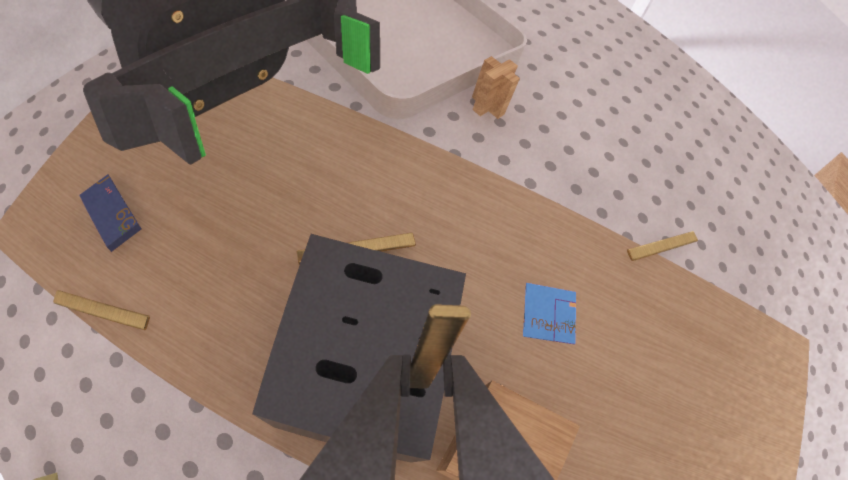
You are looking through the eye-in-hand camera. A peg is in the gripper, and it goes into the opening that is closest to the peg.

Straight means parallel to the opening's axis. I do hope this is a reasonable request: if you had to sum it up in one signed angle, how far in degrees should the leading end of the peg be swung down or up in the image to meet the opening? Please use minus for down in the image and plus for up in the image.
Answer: +2°

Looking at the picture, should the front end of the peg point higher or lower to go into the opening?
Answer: higher

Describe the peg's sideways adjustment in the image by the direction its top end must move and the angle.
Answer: Right, 2°

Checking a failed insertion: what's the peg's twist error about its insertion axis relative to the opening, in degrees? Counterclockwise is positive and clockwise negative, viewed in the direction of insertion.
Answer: 11°

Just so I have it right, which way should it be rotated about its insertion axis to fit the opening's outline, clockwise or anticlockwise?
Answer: Clockwise

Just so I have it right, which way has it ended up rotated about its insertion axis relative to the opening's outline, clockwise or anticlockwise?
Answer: Anticlockwise

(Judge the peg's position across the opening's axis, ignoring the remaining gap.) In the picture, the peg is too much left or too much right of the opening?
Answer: Too much left

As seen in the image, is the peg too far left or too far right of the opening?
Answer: Too far left

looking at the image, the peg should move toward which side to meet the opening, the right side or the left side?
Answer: the right side

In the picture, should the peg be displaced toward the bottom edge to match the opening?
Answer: No

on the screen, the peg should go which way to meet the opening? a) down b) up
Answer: b
